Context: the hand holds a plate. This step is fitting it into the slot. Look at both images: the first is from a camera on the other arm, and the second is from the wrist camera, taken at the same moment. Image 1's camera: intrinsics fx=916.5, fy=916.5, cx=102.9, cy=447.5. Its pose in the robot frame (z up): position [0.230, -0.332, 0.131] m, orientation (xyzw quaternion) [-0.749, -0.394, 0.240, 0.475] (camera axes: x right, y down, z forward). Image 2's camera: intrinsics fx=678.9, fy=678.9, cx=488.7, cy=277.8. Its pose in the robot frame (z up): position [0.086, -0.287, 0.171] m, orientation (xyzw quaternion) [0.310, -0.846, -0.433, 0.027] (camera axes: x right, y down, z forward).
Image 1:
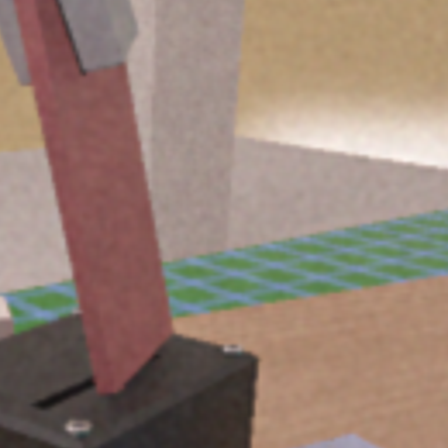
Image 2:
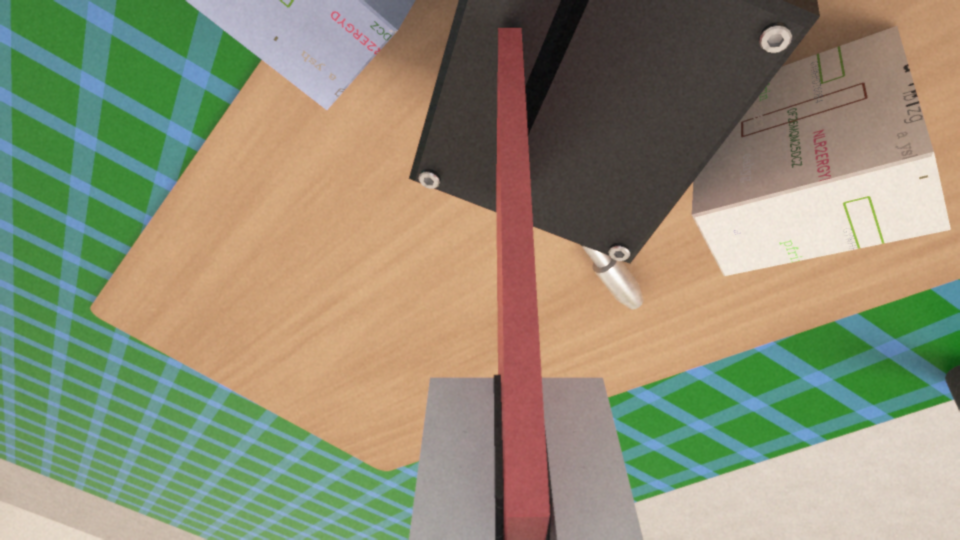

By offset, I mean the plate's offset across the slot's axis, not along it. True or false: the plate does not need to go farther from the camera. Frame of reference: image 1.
True
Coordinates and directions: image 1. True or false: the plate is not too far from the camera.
False
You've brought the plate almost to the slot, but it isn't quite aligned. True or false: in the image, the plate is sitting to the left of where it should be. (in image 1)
False
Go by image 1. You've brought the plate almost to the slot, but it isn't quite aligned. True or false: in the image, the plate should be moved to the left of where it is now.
True
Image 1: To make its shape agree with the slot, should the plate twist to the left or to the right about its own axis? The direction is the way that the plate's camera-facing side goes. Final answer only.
left
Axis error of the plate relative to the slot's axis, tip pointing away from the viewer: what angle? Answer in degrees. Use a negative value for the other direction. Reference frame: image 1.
-4
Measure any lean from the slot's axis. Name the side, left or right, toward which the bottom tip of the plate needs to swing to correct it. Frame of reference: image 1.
left
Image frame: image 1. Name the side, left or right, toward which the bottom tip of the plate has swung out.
right
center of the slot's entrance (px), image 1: [99, 378]
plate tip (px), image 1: [139, 360]
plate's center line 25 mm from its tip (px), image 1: [121, 266]
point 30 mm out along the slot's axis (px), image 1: [101, 261]
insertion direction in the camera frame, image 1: [-0.01, 0.90, 0.43]
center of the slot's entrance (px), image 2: [540, 80]
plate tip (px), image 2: [507, 126]
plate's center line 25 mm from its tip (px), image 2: [509, 202]
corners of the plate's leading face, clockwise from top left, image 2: [498, 27], [521, 27], [514, 204], [496, 204]
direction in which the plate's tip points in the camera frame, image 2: [0.00, -0.76, 0.65]
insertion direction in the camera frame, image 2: [0.22, -0.75, 0.62]
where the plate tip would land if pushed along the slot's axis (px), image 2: [508, 121]
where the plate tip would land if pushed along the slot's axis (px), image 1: [139, 367]
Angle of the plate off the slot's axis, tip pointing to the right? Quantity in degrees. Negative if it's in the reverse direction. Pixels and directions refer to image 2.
-12
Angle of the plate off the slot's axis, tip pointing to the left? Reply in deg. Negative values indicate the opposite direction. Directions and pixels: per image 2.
12
